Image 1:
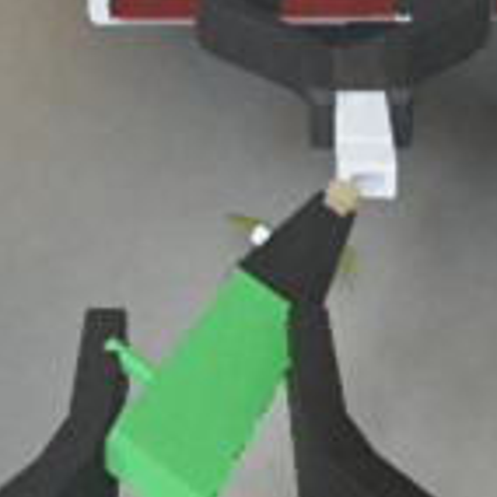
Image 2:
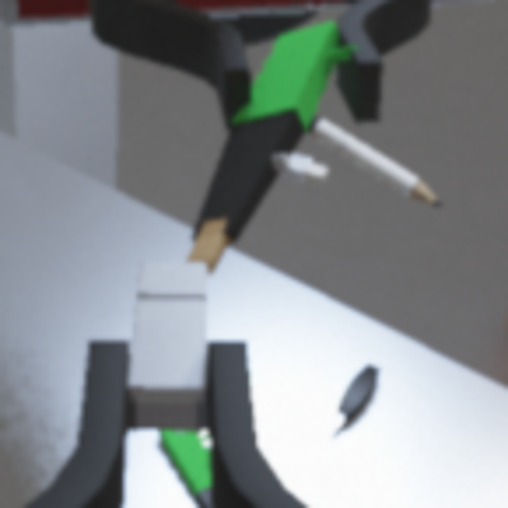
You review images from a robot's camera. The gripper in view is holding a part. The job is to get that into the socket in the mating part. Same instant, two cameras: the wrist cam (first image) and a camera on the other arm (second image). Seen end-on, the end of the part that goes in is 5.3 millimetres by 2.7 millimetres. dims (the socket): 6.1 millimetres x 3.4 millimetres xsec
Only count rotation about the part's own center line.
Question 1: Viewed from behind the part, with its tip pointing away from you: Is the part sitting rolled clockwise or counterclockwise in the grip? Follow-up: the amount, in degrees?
Clockwise, 26.7°
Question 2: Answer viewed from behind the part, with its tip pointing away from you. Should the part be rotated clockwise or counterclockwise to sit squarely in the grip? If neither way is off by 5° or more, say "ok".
Counterclockwise
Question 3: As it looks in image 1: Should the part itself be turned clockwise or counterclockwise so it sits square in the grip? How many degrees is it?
Counterclockwise, 26.7°
